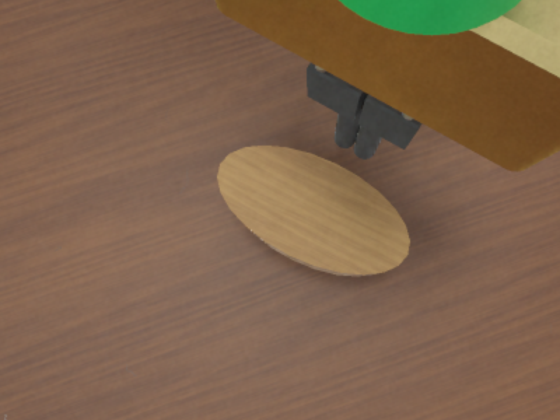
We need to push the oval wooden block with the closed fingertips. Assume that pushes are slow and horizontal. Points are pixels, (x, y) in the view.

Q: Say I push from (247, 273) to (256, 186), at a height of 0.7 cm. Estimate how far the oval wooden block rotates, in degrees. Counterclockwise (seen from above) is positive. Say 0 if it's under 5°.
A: -31
